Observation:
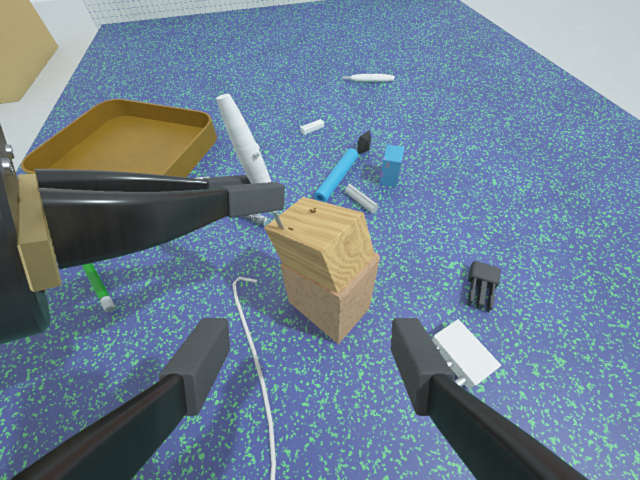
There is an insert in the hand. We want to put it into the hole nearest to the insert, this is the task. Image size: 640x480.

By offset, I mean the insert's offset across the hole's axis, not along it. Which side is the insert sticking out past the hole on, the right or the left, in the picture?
left

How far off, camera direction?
4.3 mm too far from the camera.

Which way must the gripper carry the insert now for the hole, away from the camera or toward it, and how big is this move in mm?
Toward the camera, 4.3 mm.

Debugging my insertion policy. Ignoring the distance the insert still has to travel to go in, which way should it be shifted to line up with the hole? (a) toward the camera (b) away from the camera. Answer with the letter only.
a

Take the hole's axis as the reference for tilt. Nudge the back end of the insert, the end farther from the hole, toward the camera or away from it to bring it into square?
Away from it
